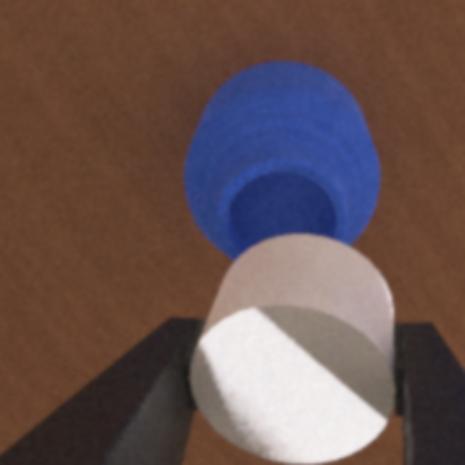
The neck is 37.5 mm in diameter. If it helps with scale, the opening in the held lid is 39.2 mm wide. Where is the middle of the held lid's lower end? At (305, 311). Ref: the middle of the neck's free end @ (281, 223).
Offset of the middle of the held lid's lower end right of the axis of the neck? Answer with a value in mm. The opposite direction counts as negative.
5
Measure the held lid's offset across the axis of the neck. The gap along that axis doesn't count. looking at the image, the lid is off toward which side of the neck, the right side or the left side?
the right side
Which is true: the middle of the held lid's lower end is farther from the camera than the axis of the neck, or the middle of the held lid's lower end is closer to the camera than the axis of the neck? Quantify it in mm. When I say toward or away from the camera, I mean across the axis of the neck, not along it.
7 mm farther
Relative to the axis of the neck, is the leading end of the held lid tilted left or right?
Right
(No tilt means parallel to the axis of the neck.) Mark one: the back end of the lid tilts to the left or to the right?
left
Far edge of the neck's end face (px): (283, 279)
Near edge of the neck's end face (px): (280, 162)
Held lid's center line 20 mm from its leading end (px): (296, 362)
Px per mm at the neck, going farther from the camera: 3.2
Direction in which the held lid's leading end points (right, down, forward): [0.00, -0.37, 0.93]
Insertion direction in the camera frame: [-0.14, -0.37, 0.92]
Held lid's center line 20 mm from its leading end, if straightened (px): (308, 362)
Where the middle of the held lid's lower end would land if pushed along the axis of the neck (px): (301, 246)
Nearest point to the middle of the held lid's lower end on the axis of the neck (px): (281, 286)
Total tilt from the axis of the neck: 7.6 deg
